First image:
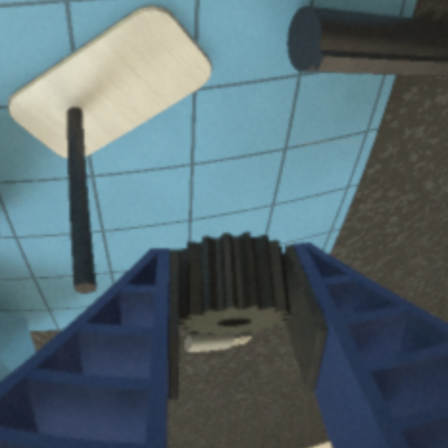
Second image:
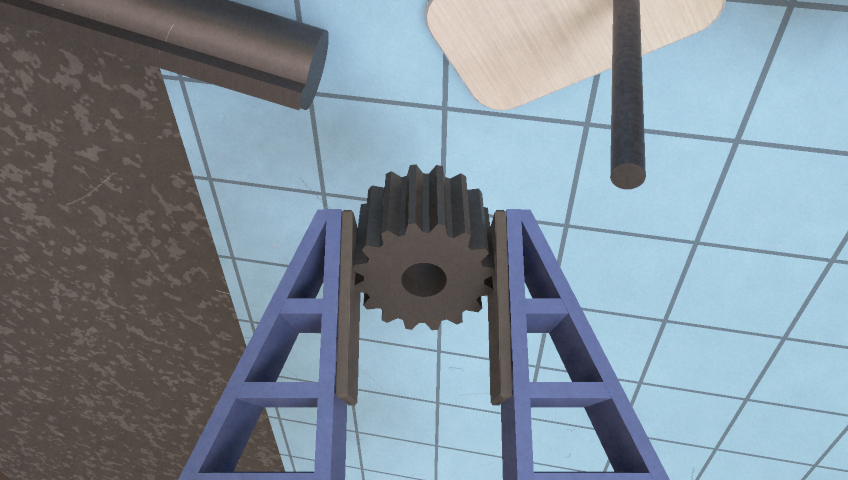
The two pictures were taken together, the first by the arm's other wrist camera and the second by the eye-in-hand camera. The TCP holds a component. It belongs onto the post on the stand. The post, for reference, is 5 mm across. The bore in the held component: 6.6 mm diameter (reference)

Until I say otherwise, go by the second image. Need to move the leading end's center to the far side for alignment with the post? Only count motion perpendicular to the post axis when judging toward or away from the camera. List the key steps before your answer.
The second image: leading end at (424,218), post at (627,176)
The first image: leading end at (230,253), post at (85,288)
Let g be the gap along the axis, d the offset away from the second image's camera, and s the offset to the right in the second image
s ≈ -29.9 mm
In the second image it looks 5.7 mm out along the axis: 0.65 g + 0.74 d + 0.16 s = 5.7
In the first image it looks -4.5 mm out along the axis: 0.89 g - 0.46 d + 0.04 s = -4.5
Solving: g = 2.5 mm, d = 12.0 mm
Answer: no
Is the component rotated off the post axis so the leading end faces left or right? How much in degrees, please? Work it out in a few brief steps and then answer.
Leading end at (424,218)
10 mm back along its center line: (424,258)
If it were straight, that would be at (411,264)
The difference has a component of 12.1 px right
At about 6.55 px/mm, that's 12.1 / 6.55 = 1.8 mm
Its rear end leans asin(1.8 / 10) = 10° that way, so its leading end points left
Answer: 10 deg left
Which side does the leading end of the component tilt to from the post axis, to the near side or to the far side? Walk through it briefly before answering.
Leading end at (424,218)
10 mm back along its center line: (424,258)
If it were straight, that would be at (411,264)
The difference has a component of 6.2 px to the near side
At about 4.4 px/mm, that's 6.2 / 4.4 = 1.4 mm
Its rear end leans asin(1.4 / 10) = 8° that way, so its leading end points to the far side
Answer: far side
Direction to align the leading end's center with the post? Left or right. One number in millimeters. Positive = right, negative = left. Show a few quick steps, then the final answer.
Leading end at (424,218), post at (627,176)
Gap along the axis ≈ 2.6 mm
Pushed straight on, it lands at (426,207)
Its miss has a component of 194.0 px left
Scale that way ≈ 6.48 px/mm
Offset = 194.0 / 6.48 = 29.9 mm
Answer: 29.9
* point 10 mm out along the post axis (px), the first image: (89,329)
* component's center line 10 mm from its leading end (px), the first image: (232,299)
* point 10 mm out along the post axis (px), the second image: (628,224)
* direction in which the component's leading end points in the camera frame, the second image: [0.00, -0.62, 0.78]
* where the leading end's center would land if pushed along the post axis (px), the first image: (226,243)
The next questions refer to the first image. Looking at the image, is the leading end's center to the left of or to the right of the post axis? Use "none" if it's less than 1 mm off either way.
right
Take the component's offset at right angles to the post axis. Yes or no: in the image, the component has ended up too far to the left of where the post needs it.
No
